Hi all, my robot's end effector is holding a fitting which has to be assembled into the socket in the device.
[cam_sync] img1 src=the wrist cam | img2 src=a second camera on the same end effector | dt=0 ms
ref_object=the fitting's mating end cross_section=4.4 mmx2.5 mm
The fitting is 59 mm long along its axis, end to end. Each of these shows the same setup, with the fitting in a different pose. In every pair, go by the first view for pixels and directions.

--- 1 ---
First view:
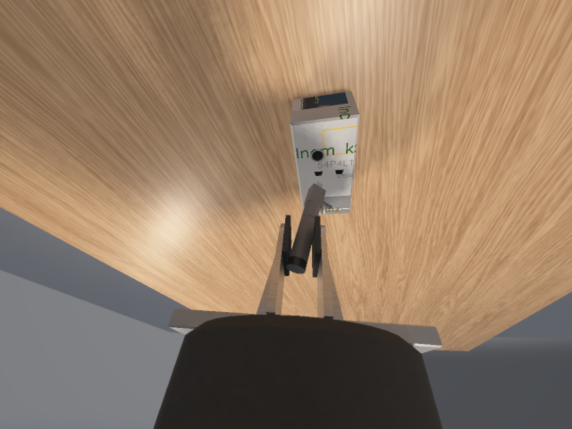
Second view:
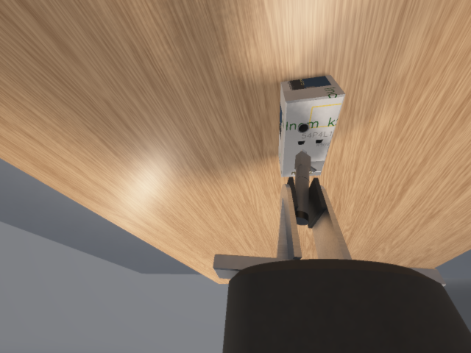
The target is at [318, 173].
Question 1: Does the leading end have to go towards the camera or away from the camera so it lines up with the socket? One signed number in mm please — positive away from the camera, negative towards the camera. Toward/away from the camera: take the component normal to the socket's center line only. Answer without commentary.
-0.1

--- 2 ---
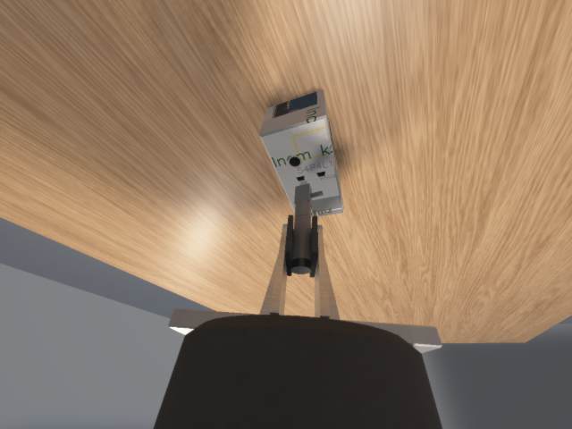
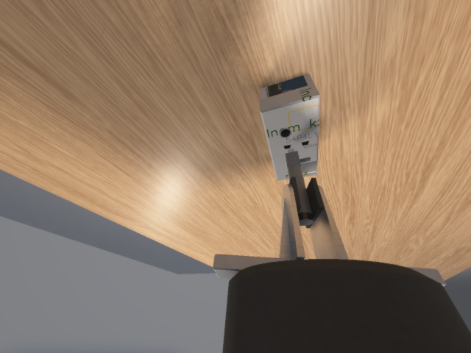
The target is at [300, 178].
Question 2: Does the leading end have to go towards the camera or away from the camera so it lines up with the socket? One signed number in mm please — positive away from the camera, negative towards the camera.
0.5
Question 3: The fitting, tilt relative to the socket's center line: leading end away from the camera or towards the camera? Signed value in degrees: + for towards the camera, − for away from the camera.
0

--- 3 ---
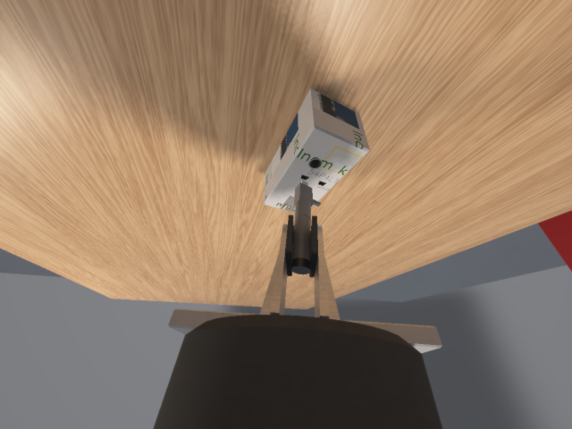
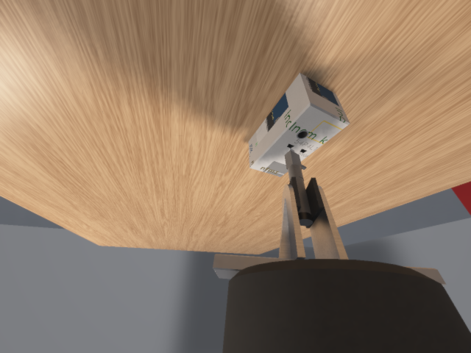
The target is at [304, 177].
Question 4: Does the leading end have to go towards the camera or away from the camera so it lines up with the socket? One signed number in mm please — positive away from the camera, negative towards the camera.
1.2
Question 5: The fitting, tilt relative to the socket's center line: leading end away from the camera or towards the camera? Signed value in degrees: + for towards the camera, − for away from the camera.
-8

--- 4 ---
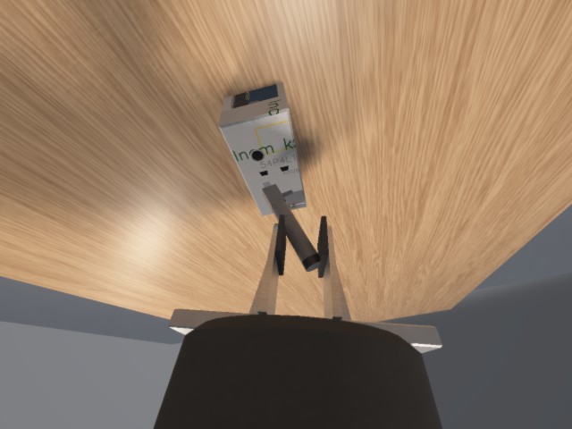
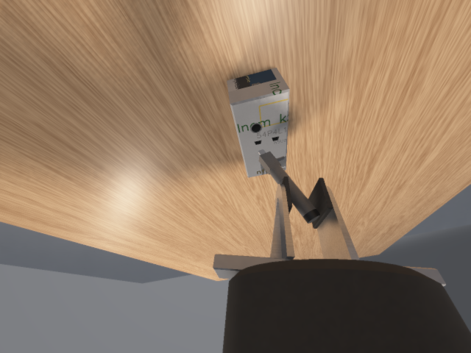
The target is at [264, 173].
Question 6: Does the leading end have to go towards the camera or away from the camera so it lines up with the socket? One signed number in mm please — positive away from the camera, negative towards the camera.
-1.9
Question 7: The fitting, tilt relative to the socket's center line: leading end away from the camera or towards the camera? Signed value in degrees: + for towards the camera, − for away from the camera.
1

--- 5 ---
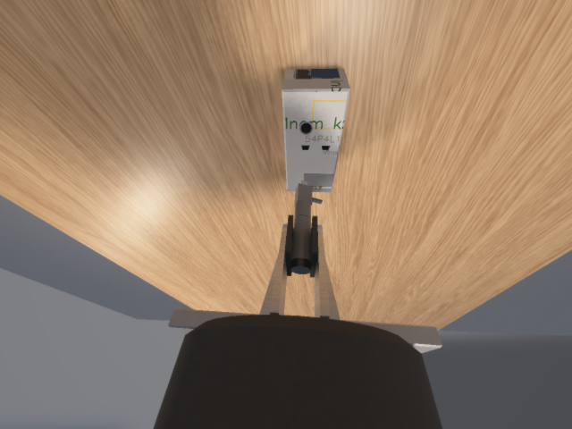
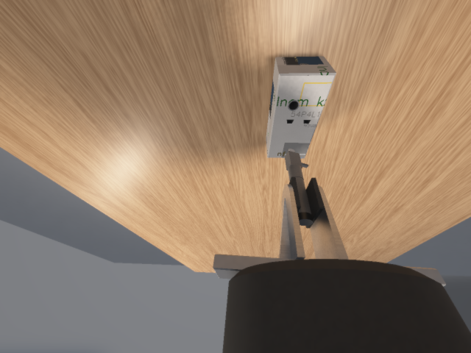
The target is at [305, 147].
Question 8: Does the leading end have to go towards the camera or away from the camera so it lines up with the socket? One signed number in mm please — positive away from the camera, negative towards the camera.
-9.2
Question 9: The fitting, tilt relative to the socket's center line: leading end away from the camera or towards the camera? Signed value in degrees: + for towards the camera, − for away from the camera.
0

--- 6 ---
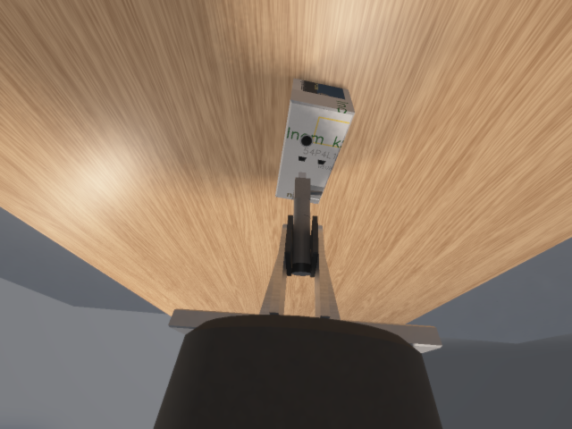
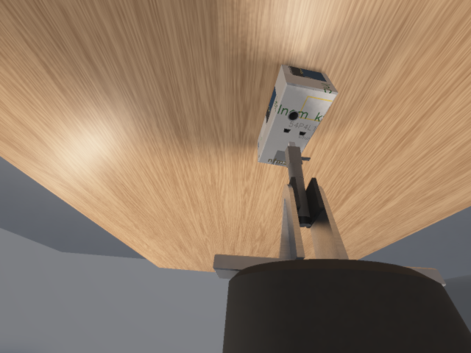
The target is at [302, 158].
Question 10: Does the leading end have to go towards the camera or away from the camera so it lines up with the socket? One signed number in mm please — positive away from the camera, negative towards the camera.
3.3
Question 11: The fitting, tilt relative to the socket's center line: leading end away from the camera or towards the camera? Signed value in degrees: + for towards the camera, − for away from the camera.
11
